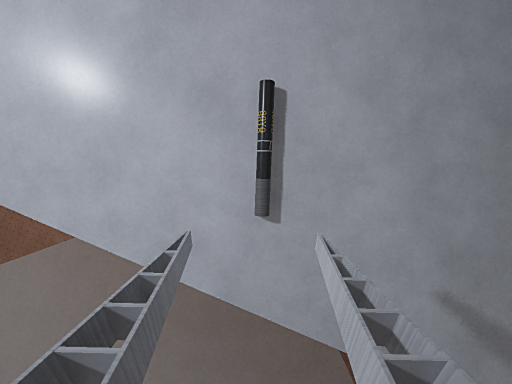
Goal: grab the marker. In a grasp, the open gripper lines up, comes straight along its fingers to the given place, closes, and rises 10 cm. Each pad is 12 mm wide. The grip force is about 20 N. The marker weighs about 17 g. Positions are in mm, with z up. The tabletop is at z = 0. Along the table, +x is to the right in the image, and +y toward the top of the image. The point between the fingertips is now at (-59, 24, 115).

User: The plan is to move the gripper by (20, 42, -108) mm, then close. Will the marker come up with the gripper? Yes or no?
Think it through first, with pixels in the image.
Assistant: Open fingertips: (237, 171) and (308, 172)
Their height above the table: 7 mm
Way in: clear.
The fingers overlap it by 12 mm from their tips.
Width at the pads: 16 mm
Once gripped, the pads press on it head-on.
Weight: about 17 g
Center of mass: (264, 150)
The pads can hold that.
Answer: Yes
